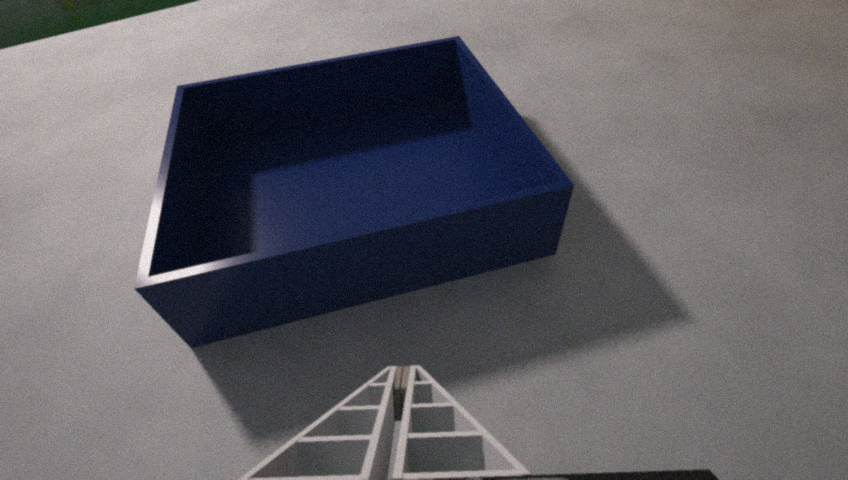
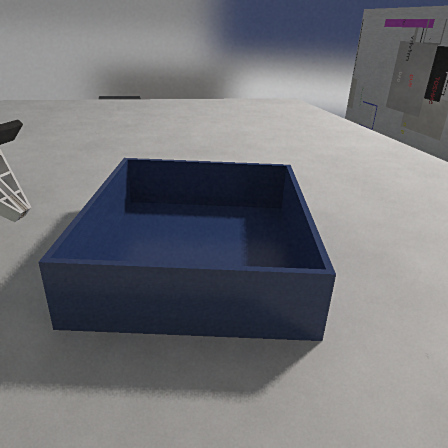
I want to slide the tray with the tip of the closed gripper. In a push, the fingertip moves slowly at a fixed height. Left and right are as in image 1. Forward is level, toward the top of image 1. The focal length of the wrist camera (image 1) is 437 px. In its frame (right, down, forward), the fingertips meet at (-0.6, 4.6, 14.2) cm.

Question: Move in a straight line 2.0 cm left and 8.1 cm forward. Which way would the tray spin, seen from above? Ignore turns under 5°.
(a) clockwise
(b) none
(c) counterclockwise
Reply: b
